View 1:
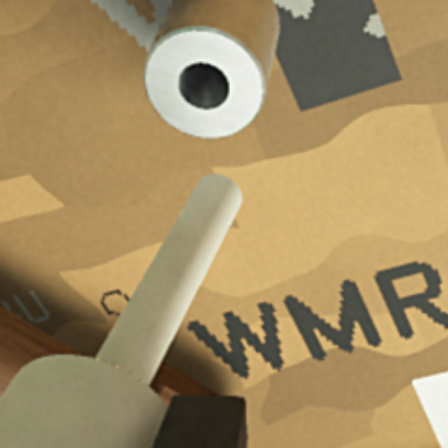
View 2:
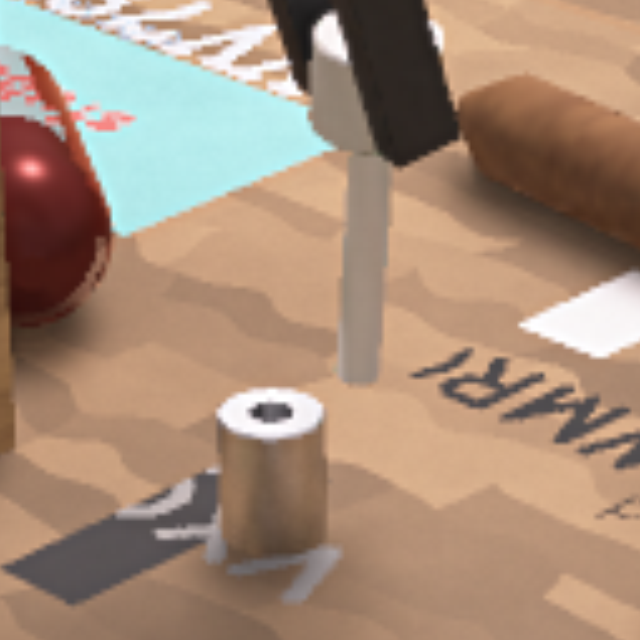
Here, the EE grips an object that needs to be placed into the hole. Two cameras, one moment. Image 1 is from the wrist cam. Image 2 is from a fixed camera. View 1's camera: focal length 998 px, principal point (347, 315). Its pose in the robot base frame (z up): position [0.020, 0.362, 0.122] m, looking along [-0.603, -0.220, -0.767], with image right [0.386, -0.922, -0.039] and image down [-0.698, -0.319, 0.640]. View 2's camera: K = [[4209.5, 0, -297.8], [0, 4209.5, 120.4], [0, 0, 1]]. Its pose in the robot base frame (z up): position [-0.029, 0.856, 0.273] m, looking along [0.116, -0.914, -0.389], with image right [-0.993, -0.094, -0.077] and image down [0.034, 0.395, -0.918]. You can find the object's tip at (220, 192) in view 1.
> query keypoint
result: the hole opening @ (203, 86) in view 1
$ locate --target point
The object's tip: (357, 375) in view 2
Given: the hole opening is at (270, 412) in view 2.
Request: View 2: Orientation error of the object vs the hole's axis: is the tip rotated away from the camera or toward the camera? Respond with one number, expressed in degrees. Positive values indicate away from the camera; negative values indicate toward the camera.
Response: 8.3
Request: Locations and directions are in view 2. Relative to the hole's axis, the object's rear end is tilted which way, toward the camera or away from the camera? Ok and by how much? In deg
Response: Toward, 8.3°
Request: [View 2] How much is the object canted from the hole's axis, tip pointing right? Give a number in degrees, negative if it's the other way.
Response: -3.6
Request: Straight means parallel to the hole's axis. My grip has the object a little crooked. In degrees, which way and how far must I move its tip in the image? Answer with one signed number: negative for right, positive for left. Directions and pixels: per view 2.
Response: -3.6°
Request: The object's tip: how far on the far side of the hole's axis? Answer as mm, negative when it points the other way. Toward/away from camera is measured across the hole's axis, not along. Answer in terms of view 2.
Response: 6.3
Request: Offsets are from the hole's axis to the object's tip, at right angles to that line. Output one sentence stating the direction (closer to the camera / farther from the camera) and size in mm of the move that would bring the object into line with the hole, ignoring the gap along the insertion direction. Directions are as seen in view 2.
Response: Move it 6.3 mm closer to the camera.
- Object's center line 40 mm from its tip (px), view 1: (92, 426)
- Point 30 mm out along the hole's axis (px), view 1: (155, 238)
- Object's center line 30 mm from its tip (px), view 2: (369, 183)
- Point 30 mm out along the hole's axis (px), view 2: (265, 203)
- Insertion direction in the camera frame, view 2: [0.08, 0.92, 0.39]
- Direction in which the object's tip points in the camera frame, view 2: [0.03, 0.85, 0.52]
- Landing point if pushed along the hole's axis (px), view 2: (357, 389)
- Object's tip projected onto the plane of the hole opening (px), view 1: (222, 183)
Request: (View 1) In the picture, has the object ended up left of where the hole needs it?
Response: No
